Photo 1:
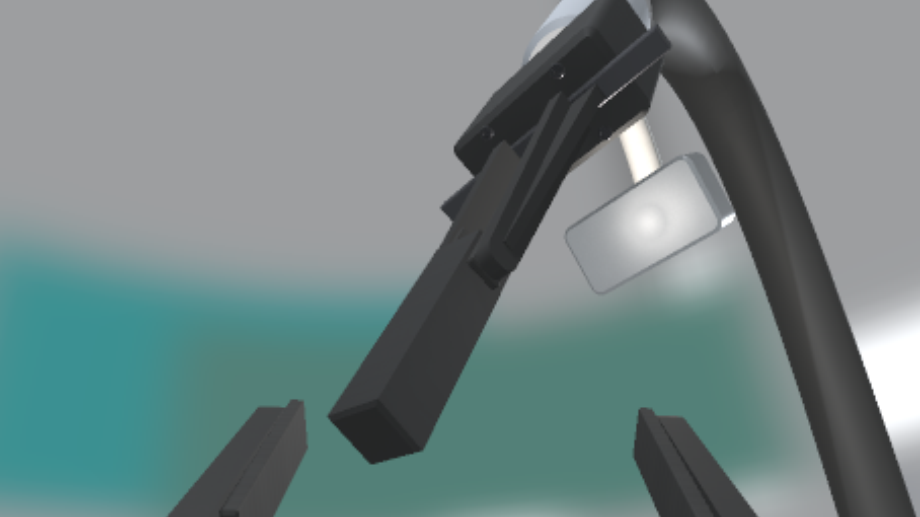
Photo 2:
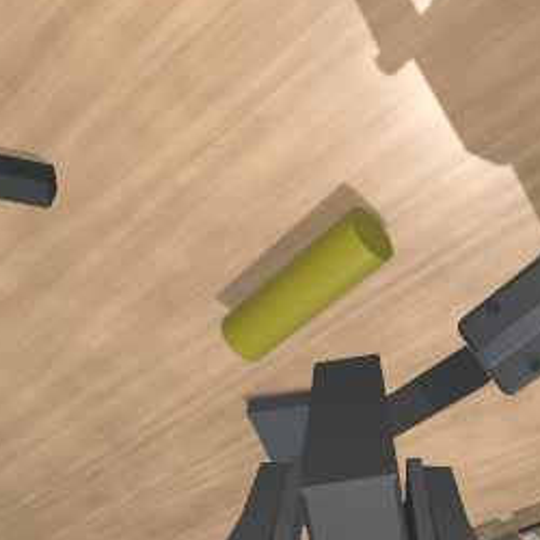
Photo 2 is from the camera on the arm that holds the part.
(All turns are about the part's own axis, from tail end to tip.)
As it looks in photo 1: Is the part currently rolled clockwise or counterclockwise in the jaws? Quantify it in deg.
10 deg clockwise
